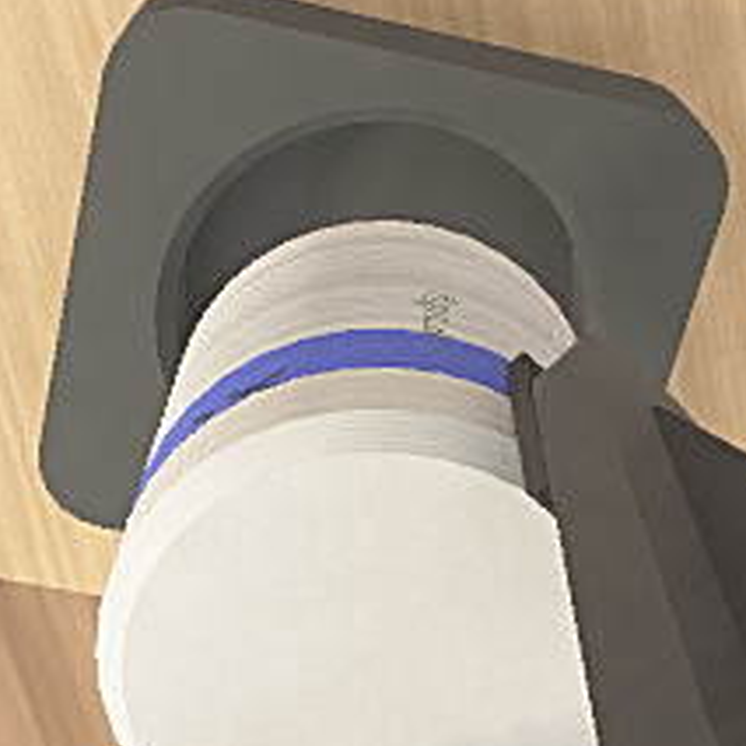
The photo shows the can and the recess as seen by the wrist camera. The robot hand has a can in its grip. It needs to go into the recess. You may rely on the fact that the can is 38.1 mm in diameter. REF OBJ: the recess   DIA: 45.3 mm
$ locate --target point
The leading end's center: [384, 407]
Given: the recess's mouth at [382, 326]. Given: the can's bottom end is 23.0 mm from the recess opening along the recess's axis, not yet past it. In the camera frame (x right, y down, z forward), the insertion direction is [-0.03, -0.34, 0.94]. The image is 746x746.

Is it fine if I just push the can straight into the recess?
Yes. It's lined up and straight, so guide it straight in.
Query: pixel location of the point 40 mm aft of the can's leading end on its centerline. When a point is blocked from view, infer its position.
[379, 670]
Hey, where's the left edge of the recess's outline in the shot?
[174, 338]
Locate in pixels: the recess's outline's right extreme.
[589, 314]
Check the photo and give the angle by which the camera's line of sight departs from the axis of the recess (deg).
24°
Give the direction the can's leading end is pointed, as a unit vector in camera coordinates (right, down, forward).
[0.00, -0.32, 0.95]
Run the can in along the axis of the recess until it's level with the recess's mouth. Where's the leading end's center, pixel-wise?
[378, 309]
